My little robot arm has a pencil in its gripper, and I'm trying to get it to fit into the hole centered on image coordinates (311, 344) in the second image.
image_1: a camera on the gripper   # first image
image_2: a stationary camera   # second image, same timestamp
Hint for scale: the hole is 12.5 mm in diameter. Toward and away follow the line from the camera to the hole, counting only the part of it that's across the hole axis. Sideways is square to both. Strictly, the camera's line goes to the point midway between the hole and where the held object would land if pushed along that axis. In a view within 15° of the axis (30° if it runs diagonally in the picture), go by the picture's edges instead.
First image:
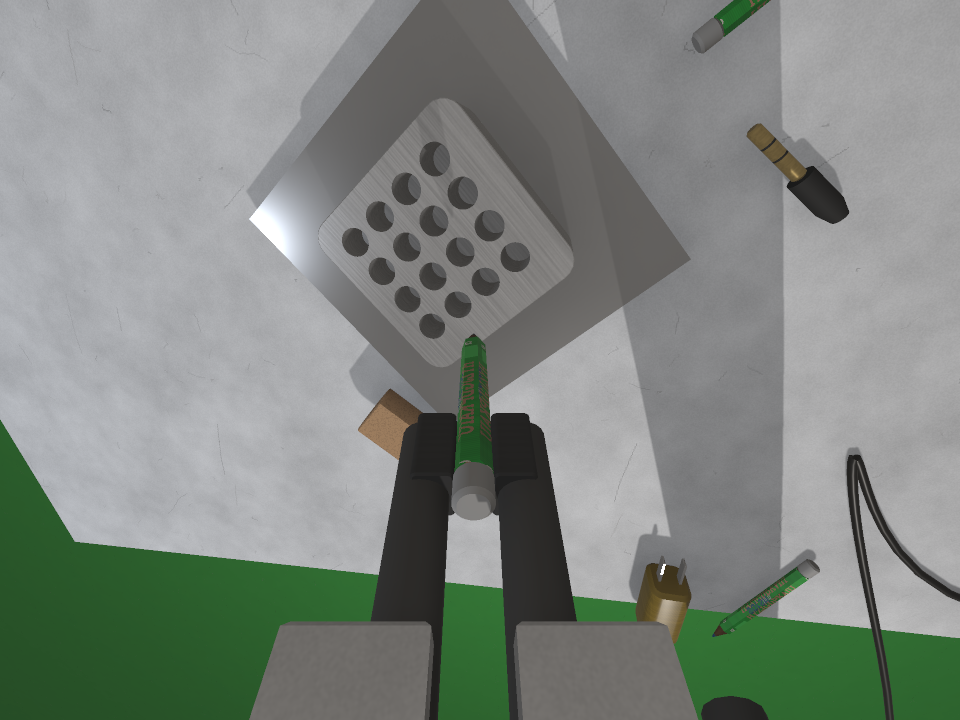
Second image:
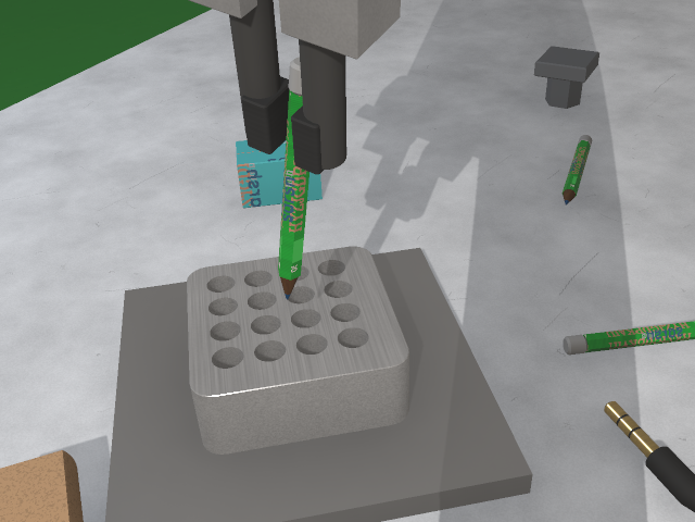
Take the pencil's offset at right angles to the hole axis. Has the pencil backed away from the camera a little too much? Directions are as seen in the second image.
No
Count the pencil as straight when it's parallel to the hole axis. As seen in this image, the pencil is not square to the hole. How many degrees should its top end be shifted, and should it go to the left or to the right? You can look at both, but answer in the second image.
8.0 degrees, to the left
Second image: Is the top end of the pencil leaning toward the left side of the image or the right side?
Right side
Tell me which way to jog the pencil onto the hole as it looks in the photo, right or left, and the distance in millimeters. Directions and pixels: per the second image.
Right, 7.5 millimeters
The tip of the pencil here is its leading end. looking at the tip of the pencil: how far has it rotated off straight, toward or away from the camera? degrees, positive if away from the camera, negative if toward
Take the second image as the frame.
+5.2°
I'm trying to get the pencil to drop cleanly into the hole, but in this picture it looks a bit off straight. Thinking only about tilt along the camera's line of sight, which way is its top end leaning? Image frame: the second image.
Toward the camera
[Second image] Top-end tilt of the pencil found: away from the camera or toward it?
The top end is tilted 5.2° toward the camera.
